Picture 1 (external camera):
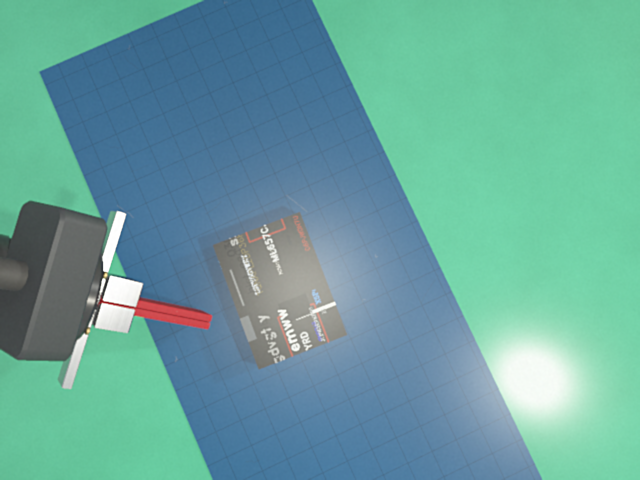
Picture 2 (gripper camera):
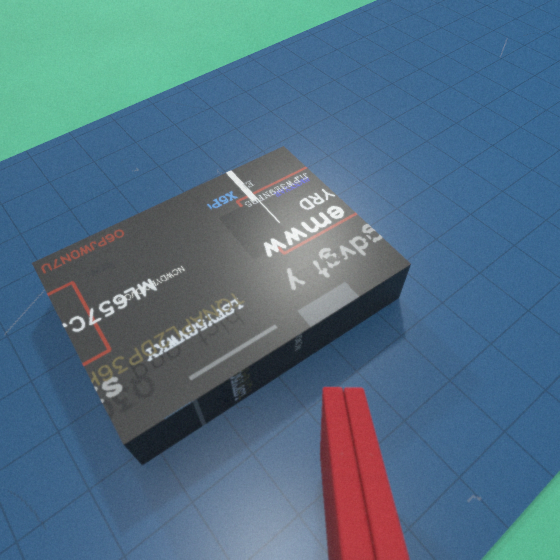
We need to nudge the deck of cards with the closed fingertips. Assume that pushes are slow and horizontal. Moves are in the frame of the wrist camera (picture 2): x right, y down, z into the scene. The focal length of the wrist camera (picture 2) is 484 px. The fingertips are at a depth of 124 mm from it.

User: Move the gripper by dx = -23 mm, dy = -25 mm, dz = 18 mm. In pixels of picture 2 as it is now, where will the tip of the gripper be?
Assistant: (256, 316)

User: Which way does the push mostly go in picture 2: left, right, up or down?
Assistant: up

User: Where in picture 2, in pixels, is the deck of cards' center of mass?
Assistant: (223, 281)

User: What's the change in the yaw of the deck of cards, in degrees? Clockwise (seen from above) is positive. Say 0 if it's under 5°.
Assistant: 0

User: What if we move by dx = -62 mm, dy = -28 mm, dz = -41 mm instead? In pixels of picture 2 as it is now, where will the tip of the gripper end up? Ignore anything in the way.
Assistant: (10, 327)

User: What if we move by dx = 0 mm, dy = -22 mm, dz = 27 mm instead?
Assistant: (329, 324)
